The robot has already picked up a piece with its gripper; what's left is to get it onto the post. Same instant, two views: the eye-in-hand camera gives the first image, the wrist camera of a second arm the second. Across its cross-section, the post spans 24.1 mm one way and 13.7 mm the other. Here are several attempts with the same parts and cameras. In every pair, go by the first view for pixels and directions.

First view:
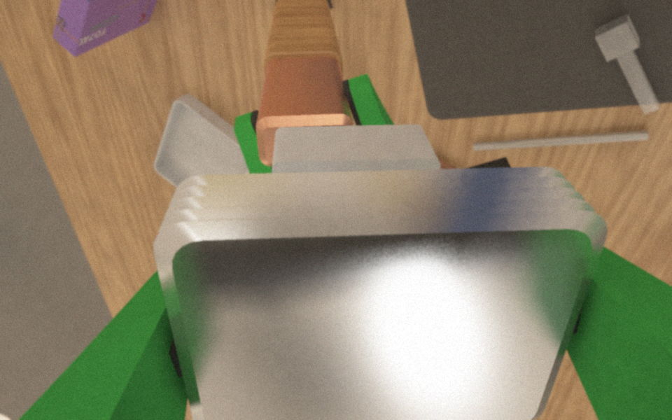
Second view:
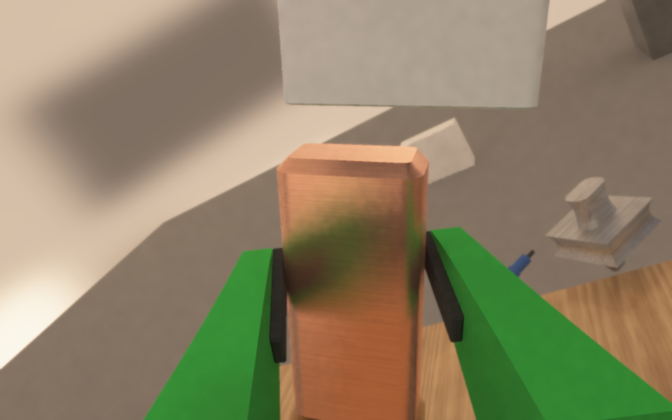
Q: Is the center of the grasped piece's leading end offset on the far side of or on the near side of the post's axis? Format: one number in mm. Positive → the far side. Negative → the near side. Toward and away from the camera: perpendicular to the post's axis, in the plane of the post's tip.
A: 3.1

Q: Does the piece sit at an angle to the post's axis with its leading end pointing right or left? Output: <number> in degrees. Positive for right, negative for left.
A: 0

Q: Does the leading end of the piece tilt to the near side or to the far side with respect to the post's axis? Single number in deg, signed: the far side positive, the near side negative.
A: 0

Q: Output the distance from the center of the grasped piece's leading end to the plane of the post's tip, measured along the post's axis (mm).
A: 10.0

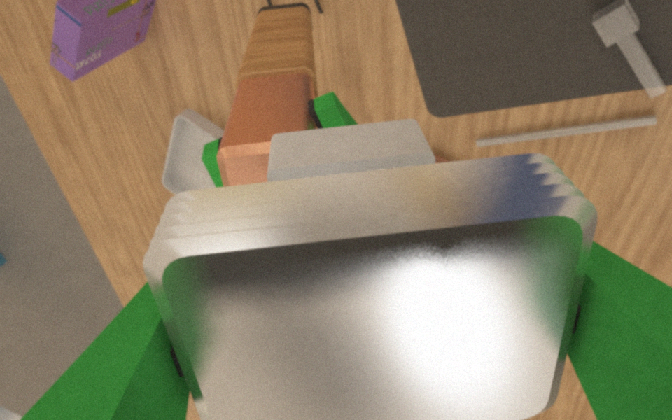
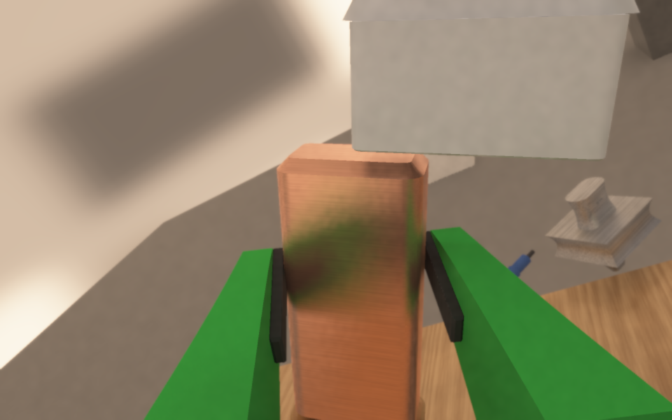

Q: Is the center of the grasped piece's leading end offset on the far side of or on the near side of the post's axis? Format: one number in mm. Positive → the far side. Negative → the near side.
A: -1.5

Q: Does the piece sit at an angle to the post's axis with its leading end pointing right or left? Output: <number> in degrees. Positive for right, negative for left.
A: 0

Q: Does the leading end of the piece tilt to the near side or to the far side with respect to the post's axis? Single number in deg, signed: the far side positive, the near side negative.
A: 0

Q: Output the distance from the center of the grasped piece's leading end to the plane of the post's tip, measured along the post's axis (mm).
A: 3.3

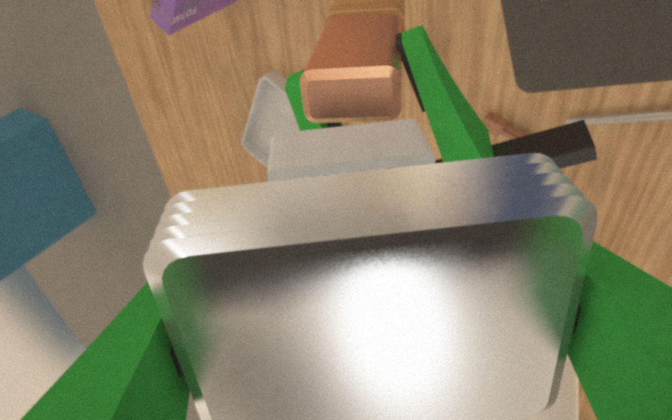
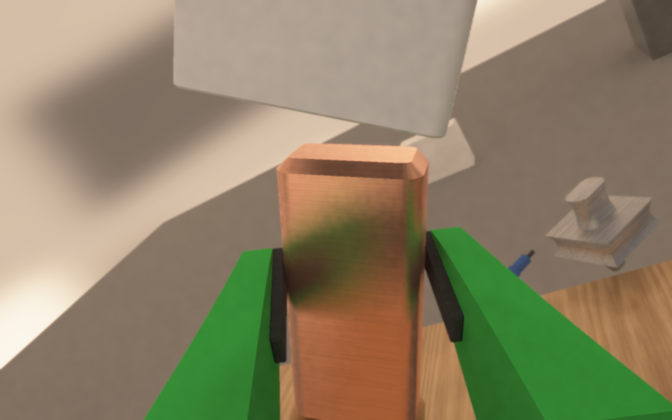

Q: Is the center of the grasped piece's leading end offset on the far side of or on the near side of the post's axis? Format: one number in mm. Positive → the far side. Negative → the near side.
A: 13.0

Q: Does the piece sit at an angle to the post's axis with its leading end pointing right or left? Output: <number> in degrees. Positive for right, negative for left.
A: -9

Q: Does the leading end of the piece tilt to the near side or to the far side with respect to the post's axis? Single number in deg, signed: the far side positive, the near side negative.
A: 3

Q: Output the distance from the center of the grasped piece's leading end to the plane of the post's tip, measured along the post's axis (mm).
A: 11.1
